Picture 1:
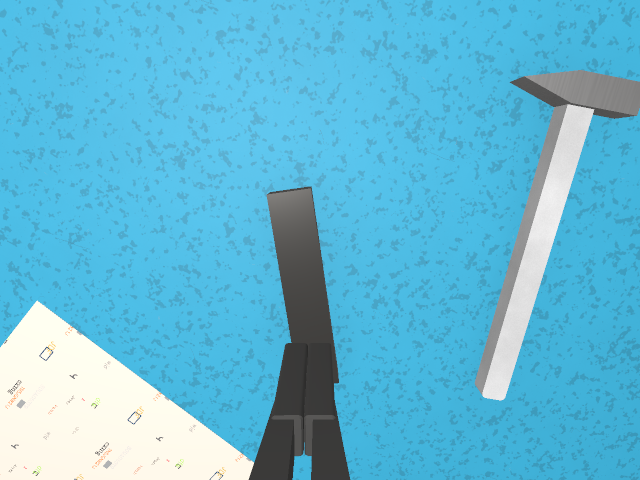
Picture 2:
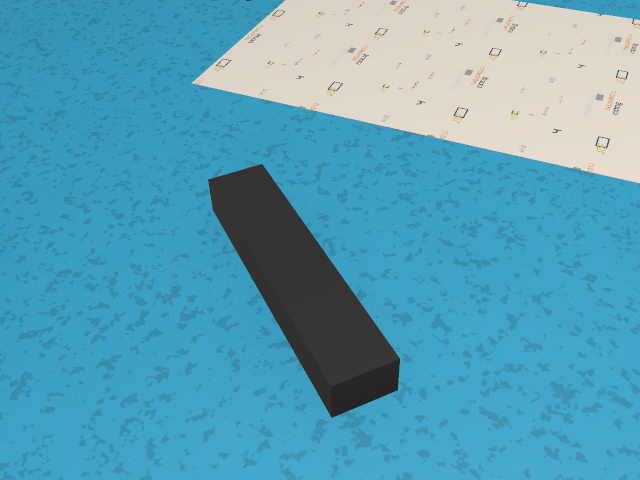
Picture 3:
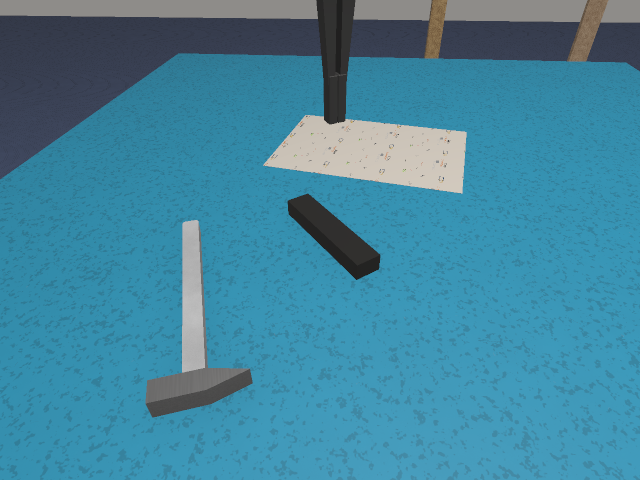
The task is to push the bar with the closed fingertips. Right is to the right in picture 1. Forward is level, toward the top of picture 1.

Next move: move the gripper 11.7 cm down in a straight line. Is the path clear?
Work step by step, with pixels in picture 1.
Path of the gripper's tip: (308, 358) to (313, 270)
Height above the table: 15.7 cm to 4.1 cm
Nothing is in the way.
Answer: Yes.
